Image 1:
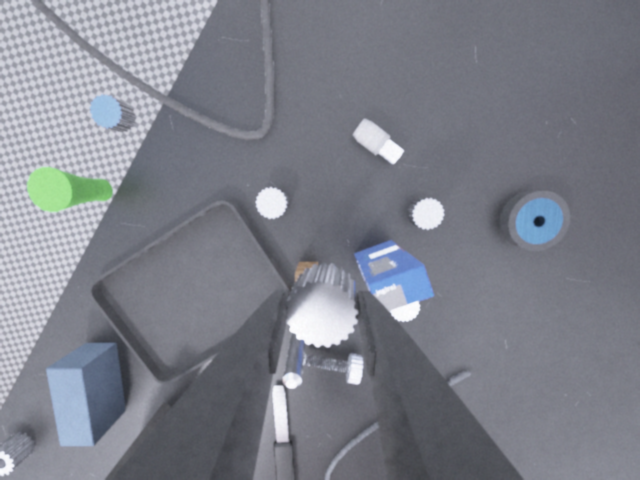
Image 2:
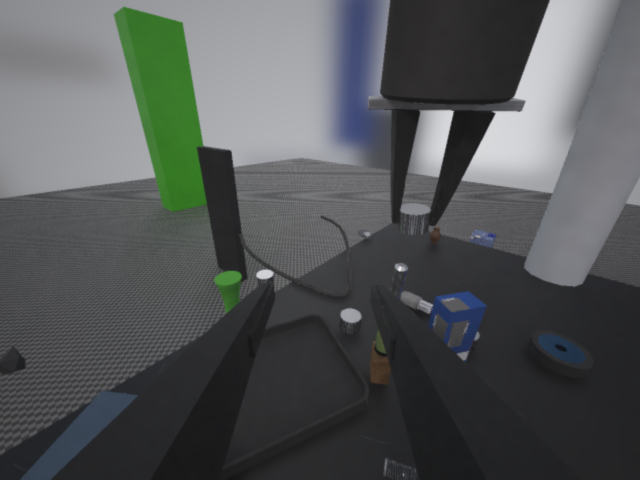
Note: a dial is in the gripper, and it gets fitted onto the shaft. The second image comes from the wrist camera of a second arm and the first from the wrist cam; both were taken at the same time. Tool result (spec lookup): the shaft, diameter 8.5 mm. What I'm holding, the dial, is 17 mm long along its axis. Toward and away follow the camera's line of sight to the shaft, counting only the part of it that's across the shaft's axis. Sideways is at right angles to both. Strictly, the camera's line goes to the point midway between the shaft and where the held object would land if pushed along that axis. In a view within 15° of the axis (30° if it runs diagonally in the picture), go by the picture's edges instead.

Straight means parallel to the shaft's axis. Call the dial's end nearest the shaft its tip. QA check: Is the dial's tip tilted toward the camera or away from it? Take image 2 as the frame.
The tip is tilted 2.1° toward the camera.
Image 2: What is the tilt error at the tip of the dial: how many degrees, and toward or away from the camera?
2.1° toward the camera
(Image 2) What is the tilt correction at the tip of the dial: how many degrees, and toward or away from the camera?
2.1° away from the camera
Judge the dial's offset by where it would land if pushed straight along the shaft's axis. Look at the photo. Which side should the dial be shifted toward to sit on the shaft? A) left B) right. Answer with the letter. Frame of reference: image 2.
A
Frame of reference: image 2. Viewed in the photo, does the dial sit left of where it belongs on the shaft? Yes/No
No
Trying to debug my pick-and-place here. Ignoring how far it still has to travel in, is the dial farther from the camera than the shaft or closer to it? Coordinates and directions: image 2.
Farther
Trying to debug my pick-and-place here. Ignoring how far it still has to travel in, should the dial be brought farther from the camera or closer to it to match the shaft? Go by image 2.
Closer
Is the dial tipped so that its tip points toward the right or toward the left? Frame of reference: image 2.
Its tip points toward the right.
